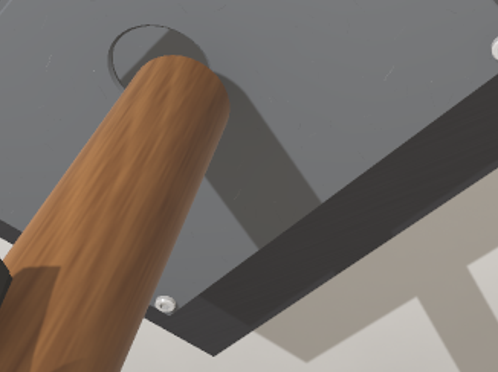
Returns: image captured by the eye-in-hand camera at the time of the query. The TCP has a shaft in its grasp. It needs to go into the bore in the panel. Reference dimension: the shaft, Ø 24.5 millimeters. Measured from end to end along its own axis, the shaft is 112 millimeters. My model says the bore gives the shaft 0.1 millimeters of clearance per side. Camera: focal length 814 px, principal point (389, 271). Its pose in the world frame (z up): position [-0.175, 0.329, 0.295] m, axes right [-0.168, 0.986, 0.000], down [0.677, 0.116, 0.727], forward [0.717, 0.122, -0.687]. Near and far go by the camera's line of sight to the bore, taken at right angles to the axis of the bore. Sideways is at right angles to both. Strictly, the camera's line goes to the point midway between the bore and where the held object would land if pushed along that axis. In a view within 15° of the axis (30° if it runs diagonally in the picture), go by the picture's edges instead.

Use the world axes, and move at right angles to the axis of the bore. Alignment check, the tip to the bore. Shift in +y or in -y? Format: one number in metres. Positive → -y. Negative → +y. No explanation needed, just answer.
0.0066

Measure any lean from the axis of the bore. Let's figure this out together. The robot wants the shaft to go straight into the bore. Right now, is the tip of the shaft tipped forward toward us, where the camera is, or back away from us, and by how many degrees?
Back away from us, 9.4 degrees.

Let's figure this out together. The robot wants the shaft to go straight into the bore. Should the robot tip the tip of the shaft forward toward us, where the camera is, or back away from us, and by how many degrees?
Forward toward us, 9.4 degrees.

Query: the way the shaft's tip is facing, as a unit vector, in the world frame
[0.18, 0.06, -0.98]

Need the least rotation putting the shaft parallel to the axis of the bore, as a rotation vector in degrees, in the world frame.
[-3, 11, 0]

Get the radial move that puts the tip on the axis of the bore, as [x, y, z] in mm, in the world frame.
[-1.7, -6.6, 0.0]

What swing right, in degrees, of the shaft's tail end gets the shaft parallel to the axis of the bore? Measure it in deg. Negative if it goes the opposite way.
5.9

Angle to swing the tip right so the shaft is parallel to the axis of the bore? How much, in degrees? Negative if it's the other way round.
-5.9

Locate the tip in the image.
(180, 102)

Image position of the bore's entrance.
(160, 71)

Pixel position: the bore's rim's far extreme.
(149, 108)

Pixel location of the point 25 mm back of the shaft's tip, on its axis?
(154, 148)

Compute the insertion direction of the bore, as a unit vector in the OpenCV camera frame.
[0.00, -0.73, 0.69]

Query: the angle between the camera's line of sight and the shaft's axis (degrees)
28.3

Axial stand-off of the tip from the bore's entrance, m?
0.0095 m

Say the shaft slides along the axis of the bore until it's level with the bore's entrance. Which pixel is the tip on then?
(187, 80)
